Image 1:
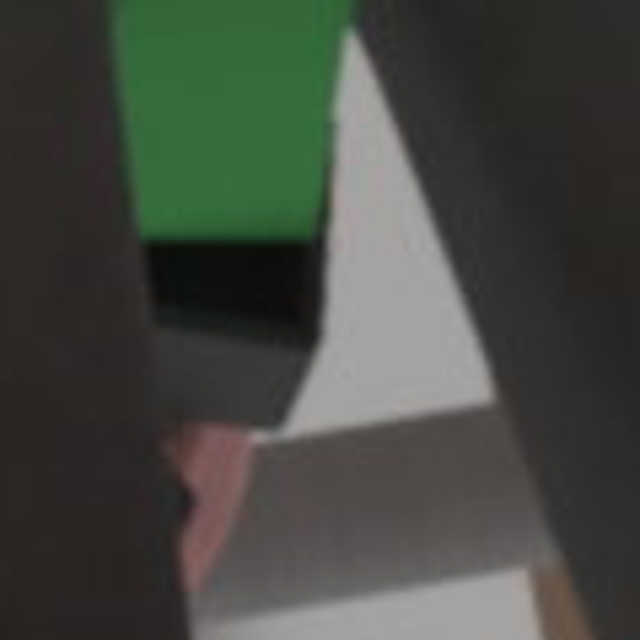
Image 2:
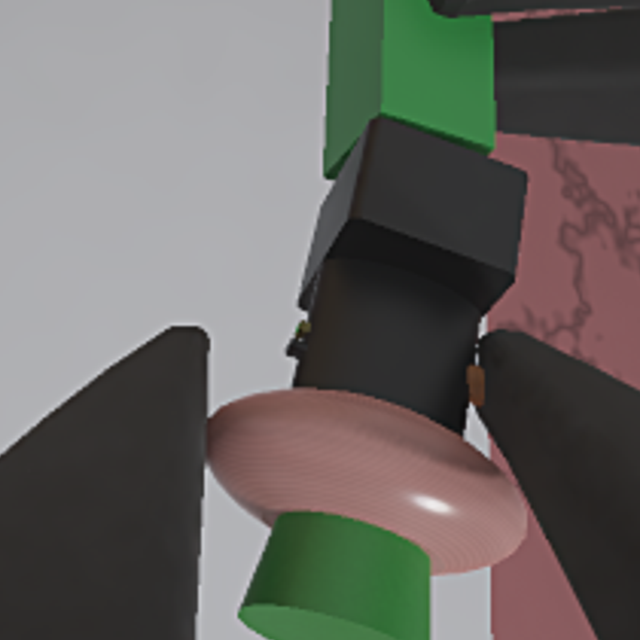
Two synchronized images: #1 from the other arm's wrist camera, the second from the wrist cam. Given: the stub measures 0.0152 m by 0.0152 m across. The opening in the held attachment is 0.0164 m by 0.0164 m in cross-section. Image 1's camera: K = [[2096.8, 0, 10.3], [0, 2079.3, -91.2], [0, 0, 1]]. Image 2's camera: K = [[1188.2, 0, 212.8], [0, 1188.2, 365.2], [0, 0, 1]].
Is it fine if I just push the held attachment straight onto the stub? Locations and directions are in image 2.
No. Tilt the held attachment's rear end 8° right and 8° away from the camera, pivoting on its leading end. Twist it 8° clockwise, as seen from its rear end. Shift the held attachment 1.6 mm left and 0.9 mm towards the camera. Then guide it straight on.
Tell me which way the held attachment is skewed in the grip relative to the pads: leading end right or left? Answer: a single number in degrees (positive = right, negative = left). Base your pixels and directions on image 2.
12
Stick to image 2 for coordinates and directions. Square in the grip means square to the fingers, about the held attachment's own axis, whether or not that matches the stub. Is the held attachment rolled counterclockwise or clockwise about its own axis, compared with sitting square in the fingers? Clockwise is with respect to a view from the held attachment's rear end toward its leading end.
Clockwise
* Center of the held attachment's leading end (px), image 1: (194, 204)
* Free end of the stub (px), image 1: (195, 152)
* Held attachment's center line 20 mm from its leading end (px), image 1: (161, 322)
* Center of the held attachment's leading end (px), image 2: (419, 192)
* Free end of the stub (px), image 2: (406, 163)
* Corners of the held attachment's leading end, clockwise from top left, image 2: (373, 111), (533, 171), (460, 264), (317, 212)
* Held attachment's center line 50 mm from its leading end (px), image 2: (347, 572)
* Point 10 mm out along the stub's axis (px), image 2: (405, 234)
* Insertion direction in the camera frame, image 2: [0.08, -0.91, 0.42]
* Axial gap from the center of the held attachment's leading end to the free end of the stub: 3.6 mm
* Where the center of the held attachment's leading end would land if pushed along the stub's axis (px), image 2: (419, 167)
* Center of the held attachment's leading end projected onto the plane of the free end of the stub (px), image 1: (197, 172)
